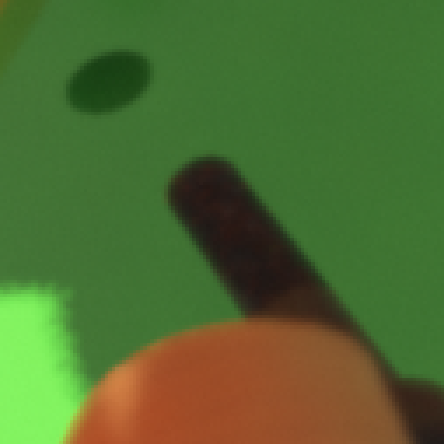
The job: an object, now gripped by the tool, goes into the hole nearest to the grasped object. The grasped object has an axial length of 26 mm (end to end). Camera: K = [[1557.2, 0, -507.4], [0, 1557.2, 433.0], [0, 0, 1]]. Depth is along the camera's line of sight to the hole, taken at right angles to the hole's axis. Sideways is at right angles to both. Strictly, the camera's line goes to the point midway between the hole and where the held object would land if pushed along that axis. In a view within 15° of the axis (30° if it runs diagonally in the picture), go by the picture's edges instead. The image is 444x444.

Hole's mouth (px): [108, 83]
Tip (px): [200, 185]
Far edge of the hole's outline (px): [119, 109]
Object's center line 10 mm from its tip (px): [272, 283]
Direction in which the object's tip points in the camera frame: [-0.01, -0.62, 0.79]
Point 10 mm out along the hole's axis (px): [153, 207]
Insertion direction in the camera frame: [-0.01, -0.81, 0.59]
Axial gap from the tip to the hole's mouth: 8.1 mm
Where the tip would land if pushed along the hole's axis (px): [162, 86]

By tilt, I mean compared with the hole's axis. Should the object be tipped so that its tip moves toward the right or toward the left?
Its tip should move toward the right.

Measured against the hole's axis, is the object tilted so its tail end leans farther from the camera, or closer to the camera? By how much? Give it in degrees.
Closer, 14 degrees

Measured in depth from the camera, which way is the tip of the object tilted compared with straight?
Away from the camera

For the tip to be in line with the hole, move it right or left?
Left

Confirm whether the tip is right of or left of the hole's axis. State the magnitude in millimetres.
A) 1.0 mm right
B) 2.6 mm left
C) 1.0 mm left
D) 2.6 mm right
D

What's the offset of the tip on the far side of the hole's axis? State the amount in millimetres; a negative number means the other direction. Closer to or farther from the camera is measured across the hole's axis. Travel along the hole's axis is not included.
2.0

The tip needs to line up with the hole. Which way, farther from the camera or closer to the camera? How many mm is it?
Closer, 2.0 mm
